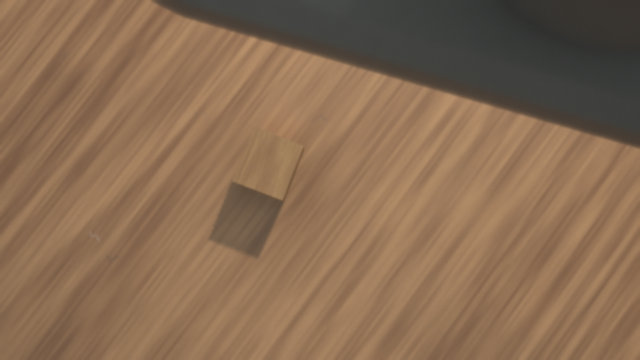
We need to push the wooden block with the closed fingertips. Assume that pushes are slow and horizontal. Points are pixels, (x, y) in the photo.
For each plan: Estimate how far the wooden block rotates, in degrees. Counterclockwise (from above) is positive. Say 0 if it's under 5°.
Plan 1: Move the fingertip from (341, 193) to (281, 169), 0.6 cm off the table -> 0
